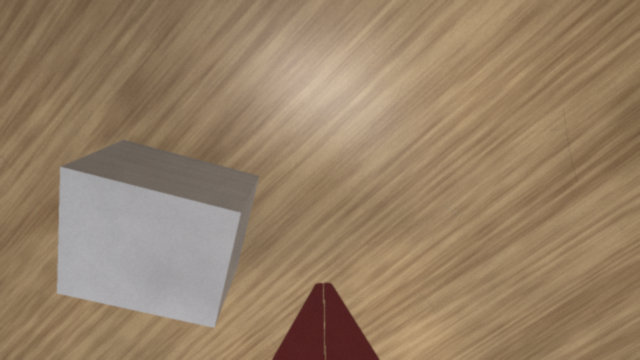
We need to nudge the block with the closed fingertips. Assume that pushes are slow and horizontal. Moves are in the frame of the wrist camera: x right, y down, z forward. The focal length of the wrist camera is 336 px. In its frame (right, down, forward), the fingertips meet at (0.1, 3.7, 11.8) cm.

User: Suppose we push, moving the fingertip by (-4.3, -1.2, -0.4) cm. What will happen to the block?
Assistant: It slides along with almost no turn.
